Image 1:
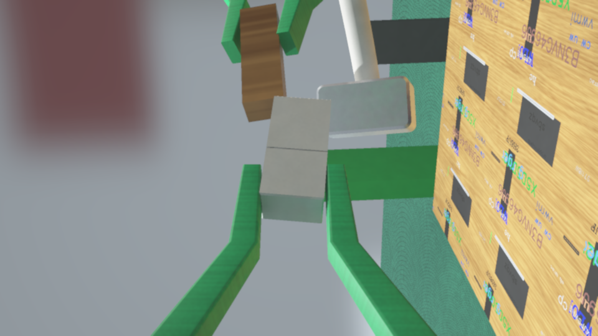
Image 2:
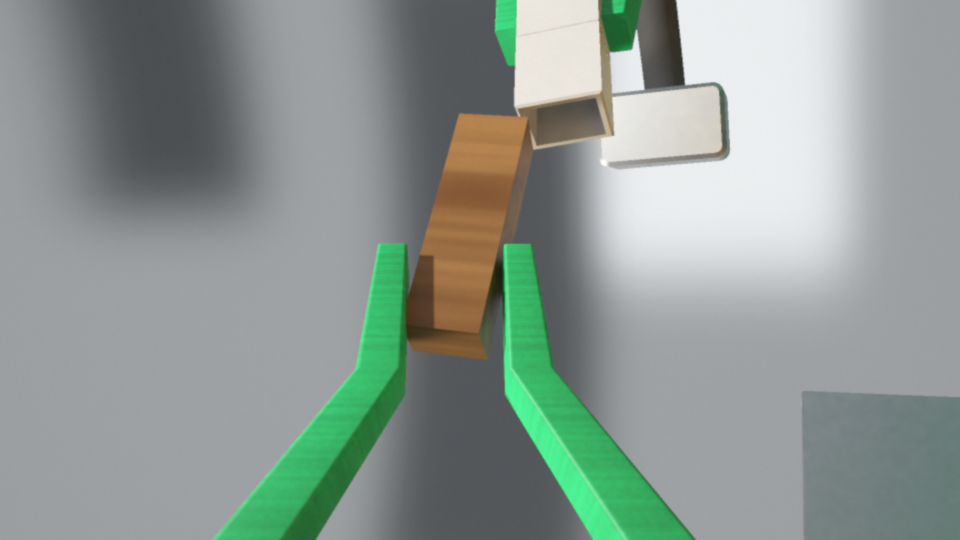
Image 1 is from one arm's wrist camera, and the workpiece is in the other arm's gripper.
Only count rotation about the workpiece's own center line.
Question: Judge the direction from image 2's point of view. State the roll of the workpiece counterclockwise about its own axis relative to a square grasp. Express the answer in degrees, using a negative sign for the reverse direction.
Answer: 10
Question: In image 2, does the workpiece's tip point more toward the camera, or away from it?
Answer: away
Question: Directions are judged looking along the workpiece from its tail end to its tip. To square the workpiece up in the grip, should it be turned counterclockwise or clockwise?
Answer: clockwise
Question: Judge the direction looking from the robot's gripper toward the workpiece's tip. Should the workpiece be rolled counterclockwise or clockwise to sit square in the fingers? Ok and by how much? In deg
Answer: clockwise, 10°
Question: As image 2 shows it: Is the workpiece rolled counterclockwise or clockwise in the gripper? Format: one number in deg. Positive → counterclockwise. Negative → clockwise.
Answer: 10
